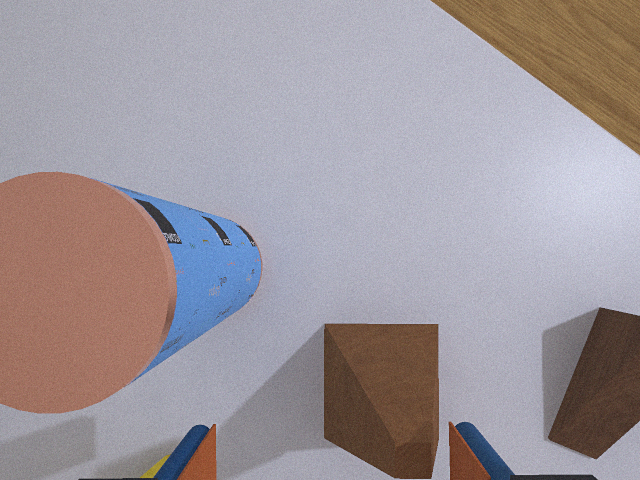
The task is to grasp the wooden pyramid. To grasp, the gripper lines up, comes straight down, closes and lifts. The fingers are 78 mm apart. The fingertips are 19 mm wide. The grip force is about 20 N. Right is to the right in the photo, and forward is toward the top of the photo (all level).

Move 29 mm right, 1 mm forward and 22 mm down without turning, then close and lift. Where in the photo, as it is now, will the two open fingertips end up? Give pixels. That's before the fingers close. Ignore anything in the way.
(305, 424) and (509, 422)

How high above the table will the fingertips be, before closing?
60 mm

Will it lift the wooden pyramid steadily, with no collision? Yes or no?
Yes
